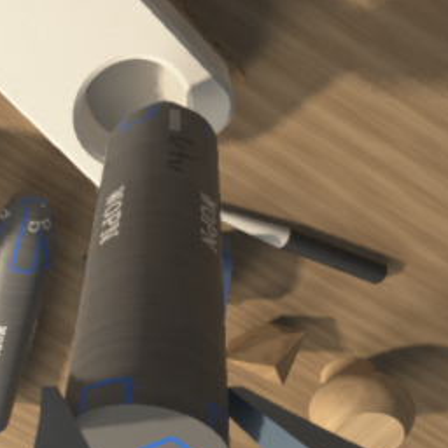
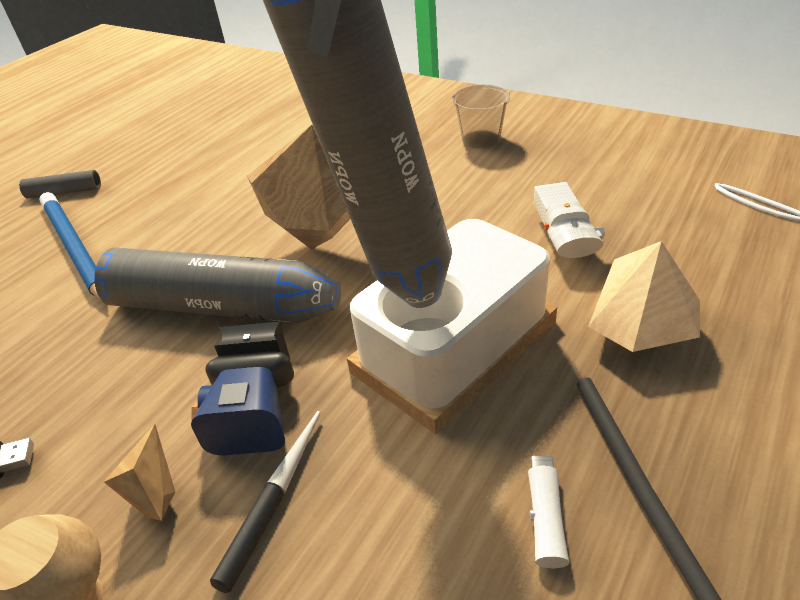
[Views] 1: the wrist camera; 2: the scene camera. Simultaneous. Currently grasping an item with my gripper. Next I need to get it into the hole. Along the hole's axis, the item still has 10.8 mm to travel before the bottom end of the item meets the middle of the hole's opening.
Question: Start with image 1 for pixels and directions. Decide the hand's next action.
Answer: Tilt the item's back end 11° to the near side, pivoting on its leading end. Shift the item 10 mm left. Then guide it straight in.
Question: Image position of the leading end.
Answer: (162, 122)
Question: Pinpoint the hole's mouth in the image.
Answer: (131, 114)
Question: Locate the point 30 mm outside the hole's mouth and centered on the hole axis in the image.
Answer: (126, 145)
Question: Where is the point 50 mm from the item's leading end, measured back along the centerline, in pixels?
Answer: (156, 215)
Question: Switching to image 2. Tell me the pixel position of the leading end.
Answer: (424, 295)
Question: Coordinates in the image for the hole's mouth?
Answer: (422, 298)
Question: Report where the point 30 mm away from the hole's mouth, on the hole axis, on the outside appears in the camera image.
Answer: (417, 242)
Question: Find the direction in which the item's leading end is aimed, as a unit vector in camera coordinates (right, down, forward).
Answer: [0.27, 0.72, 0.64]
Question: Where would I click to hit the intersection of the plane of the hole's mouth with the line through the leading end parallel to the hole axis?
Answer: (425, 314)
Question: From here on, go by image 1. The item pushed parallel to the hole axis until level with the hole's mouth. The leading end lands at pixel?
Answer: (162, 111)
